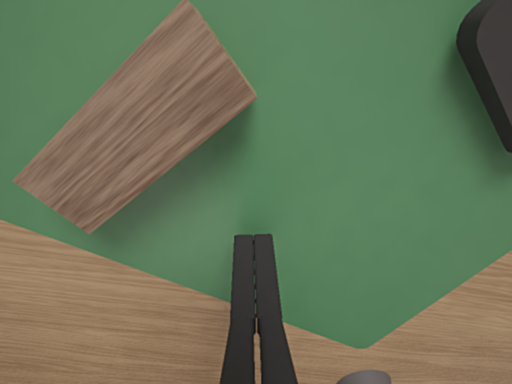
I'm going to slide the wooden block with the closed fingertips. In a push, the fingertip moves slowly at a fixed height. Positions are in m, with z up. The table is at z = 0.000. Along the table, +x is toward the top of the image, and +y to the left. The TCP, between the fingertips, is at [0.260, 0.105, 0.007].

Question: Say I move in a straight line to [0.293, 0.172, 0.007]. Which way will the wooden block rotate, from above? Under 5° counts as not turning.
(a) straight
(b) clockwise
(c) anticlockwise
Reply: b
